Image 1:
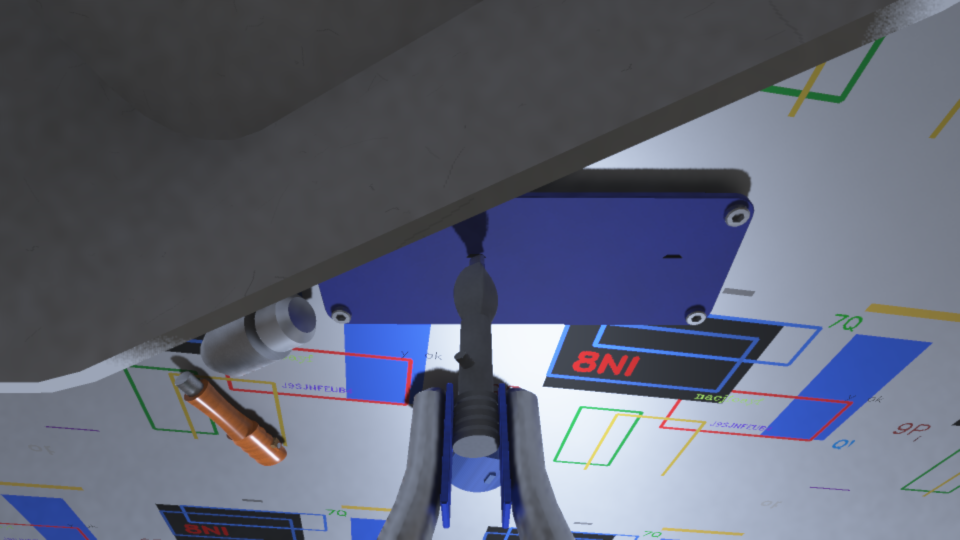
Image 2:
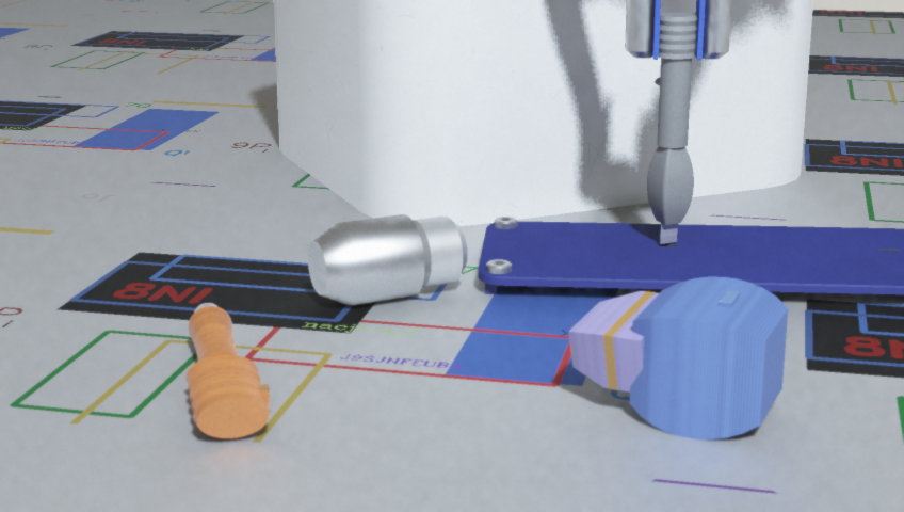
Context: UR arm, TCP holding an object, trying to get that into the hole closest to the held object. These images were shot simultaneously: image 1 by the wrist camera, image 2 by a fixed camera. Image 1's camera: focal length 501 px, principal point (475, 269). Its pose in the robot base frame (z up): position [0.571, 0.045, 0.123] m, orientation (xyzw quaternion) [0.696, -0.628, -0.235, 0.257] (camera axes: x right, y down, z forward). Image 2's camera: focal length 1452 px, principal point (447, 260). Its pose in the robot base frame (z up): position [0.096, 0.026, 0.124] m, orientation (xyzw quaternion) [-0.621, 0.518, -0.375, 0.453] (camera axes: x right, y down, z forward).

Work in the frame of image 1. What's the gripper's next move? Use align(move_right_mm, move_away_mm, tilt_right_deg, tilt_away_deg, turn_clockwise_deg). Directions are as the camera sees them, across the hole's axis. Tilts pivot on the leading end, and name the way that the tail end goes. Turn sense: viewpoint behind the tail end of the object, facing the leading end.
align(0.1, 0.0, 0, 0, 29)
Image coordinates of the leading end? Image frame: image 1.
(475, 257)
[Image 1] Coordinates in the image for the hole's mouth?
(476, 256)
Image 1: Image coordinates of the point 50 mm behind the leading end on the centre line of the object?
(475, 399)
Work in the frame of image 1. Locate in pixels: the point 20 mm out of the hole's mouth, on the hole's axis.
(475, 302)
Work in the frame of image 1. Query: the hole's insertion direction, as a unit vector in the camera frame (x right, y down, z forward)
[0.00, -0.65, 0.76]
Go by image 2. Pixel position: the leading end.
(667, 242)
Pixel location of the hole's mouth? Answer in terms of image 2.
(667, 245)
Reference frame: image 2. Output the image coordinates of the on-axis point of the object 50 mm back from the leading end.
(676, 59)
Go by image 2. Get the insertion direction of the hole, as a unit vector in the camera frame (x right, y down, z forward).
[0.00, 0.95, 0.31]
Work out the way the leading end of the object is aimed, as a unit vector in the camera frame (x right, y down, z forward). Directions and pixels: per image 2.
[0.00, 0.95, 0.31]
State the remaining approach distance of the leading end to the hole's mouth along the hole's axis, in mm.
1 mm
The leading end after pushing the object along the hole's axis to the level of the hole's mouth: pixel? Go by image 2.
(667, 245)
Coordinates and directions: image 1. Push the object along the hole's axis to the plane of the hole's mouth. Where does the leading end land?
(475, 255)
